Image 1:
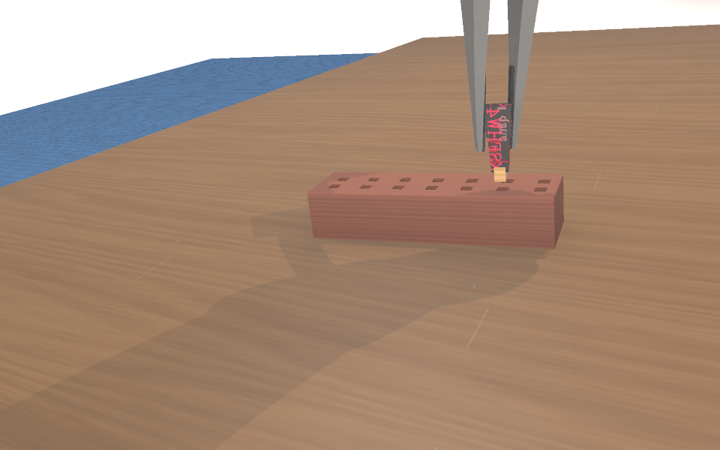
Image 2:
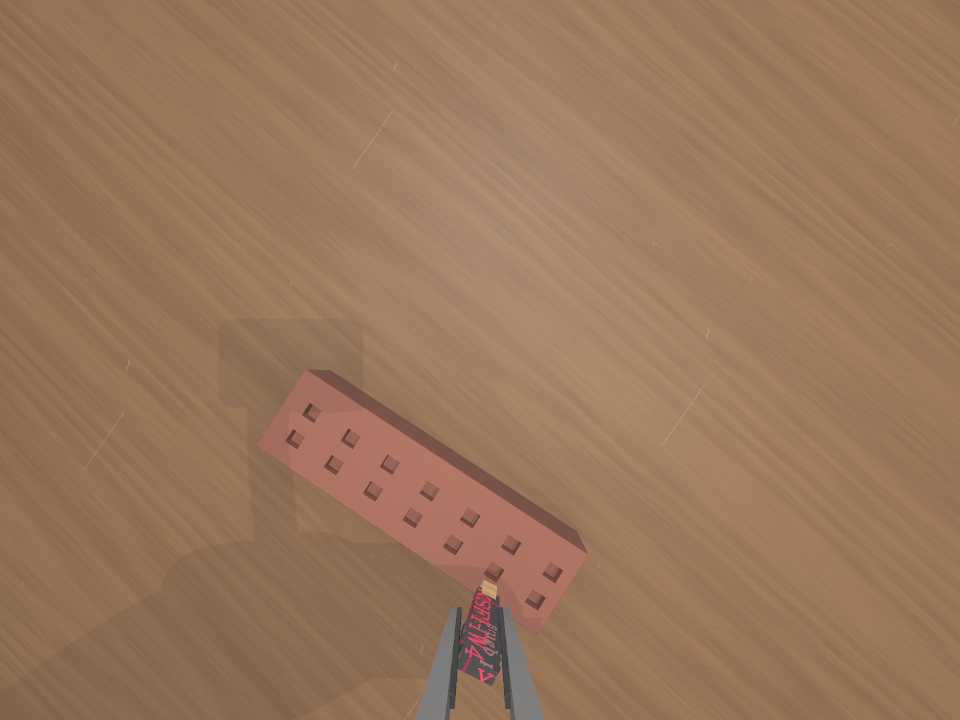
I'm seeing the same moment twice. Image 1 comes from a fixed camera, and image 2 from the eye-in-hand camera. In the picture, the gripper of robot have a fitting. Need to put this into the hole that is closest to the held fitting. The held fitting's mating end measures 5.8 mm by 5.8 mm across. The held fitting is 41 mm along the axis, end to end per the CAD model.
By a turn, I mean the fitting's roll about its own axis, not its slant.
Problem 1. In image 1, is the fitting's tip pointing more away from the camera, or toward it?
away
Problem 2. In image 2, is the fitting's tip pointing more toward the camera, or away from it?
away
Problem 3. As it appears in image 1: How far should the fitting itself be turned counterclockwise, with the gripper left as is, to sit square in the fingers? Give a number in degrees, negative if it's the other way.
+25.1
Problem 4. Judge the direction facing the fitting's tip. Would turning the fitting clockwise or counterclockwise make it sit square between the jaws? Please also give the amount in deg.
clockwise, 25.1 degrees
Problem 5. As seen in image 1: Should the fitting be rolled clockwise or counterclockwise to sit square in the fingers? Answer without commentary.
counterclockwise
